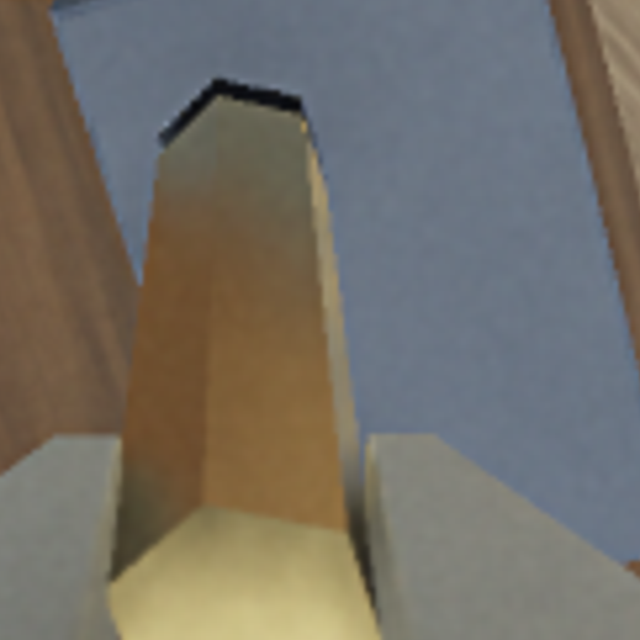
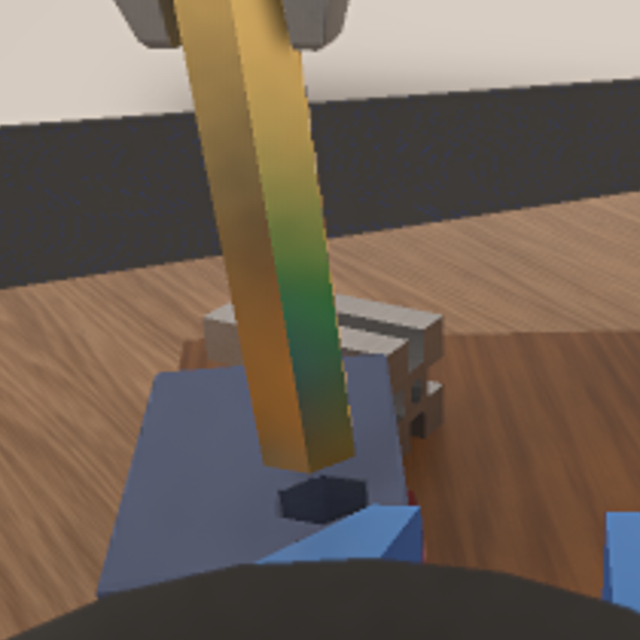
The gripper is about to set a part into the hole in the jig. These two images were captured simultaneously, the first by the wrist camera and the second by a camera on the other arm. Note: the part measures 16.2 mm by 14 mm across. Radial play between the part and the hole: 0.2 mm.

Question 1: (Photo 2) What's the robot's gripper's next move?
Shift the part 1 mm right and 2 mm away from the camera. Then slide it straight in.
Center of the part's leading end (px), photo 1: (242, 175)
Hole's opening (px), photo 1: (241, 156)
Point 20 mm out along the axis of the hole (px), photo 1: (241, 232)
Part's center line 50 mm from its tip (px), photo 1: (243, 427)
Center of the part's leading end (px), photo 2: (309, 449)
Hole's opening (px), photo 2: (322, 498)
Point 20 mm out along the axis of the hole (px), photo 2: (304, 387)
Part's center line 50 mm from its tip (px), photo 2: (255, 118)
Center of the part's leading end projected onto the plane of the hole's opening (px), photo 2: (318, 503)
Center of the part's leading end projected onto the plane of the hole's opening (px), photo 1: (242, 139)
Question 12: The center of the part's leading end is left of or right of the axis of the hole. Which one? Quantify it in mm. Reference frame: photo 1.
0 mm
